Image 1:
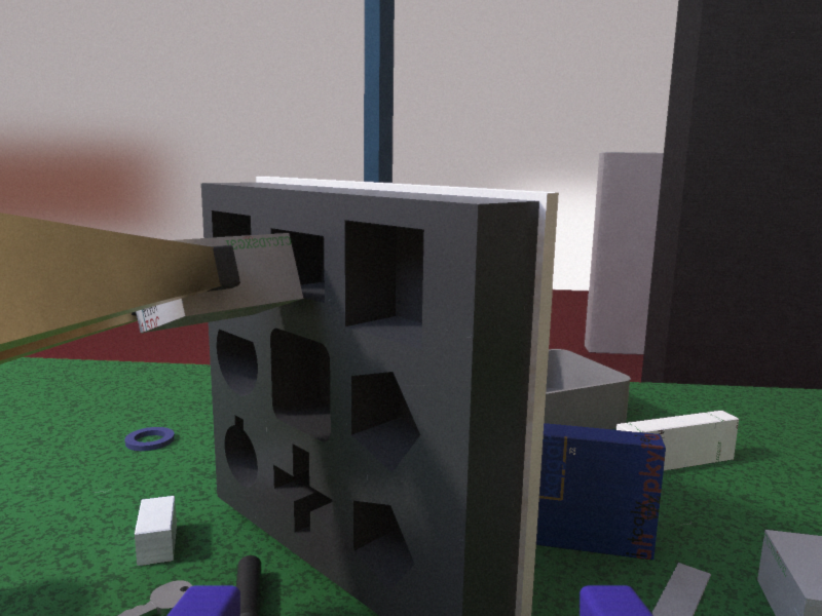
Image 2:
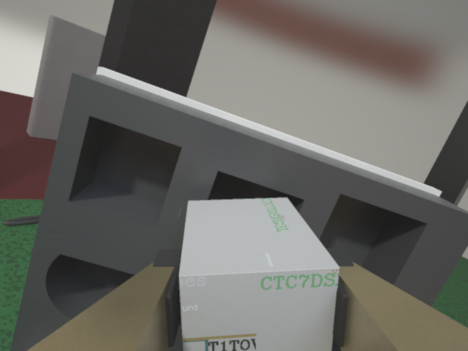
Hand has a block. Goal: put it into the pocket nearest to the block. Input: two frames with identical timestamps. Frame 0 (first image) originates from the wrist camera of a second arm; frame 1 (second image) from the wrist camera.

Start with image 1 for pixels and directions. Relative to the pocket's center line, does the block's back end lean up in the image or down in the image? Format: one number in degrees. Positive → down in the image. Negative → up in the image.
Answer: -1
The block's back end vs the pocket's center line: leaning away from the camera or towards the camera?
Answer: towards
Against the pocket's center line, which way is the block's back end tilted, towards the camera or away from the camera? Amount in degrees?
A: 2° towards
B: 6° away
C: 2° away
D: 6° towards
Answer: A
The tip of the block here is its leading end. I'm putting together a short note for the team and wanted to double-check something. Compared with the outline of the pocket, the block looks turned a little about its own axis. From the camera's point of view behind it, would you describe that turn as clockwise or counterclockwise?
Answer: Counterclockwise
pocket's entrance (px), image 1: [296, 264]
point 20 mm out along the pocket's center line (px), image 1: [256, 269]
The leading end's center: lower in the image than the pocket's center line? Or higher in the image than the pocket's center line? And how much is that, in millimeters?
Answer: lower, 4 mm
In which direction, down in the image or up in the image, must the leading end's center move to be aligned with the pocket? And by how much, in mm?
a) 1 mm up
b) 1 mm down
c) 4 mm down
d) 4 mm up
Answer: d
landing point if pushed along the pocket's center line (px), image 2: [236, 221]
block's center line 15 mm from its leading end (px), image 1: [240, 279]
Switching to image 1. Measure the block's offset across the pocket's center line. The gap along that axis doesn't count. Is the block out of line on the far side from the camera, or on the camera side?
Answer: On the far side from the camera, 5 mm.
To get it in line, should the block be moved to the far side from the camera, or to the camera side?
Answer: To the camera side, 5 mm.
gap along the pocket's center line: 10 mm
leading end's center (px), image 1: [270, 275]
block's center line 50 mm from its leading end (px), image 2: [258, 316]
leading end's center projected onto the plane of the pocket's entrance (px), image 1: [290, 273]
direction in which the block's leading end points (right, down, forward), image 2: [-0.09, -0.27, 0.96]
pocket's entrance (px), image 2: [250, 215]
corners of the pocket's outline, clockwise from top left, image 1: [270, 227], [323, 236], [324, 303], [272, 289]
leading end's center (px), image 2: [238, 231]
